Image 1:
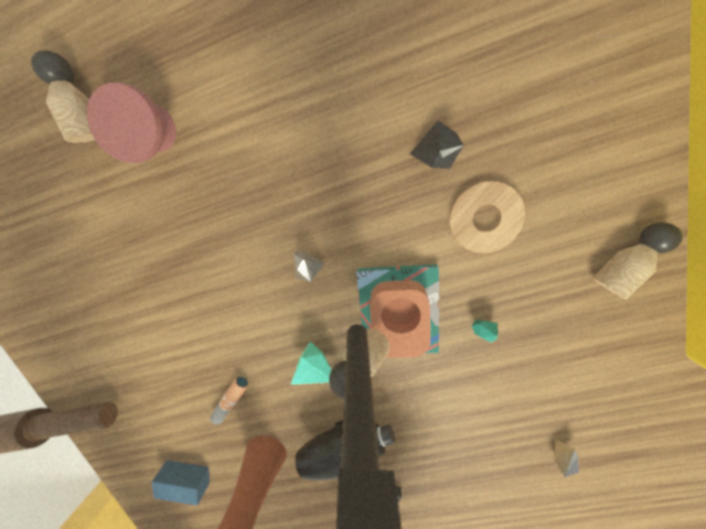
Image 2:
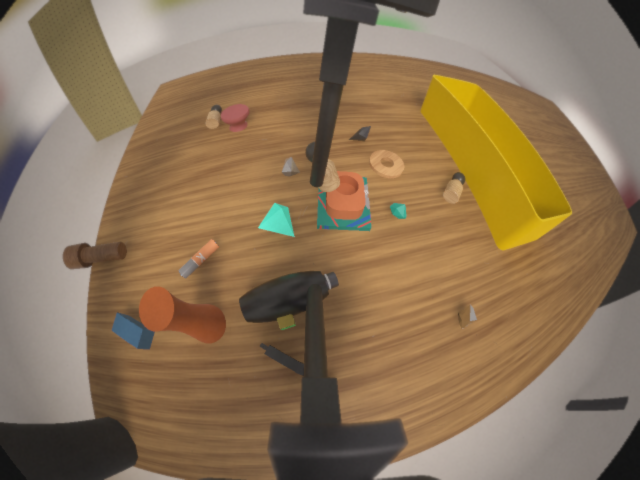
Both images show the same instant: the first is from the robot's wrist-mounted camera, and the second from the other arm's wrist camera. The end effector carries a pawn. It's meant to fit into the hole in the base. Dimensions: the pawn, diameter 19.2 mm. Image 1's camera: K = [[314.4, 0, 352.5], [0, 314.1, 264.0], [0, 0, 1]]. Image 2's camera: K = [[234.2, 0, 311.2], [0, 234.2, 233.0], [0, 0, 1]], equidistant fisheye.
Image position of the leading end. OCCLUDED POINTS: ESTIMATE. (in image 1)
(373, 343)
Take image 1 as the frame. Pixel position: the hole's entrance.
(401, 316)
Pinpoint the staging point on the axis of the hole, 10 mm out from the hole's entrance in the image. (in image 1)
(402, 324)
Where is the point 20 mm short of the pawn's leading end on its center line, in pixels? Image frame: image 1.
(360, 361)
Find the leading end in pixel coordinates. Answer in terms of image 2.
(329, 184)
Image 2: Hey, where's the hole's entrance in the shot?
(346, 184)
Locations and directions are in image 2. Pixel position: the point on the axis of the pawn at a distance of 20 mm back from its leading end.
(322, 167)
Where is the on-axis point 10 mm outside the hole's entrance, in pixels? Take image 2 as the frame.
(347, 178)
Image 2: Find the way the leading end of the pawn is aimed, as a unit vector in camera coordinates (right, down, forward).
[0.32, 0.51, 0.80]
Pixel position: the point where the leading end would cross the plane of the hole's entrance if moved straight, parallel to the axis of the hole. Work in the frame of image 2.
(328, 192)
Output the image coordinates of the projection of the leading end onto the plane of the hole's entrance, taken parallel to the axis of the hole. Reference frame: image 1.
(374, 332)
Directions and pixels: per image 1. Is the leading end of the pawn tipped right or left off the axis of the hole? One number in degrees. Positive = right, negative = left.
19
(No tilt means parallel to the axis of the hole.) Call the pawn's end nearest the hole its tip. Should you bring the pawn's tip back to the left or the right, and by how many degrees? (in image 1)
The left, 19°
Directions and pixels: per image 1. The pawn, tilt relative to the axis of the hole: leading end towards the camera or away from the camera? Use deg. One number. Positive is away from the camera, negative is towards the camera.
4
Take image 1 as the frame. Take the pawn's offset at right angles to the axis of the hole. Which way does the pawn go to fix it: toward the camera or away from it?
Toward the camera, 10.6 mm.
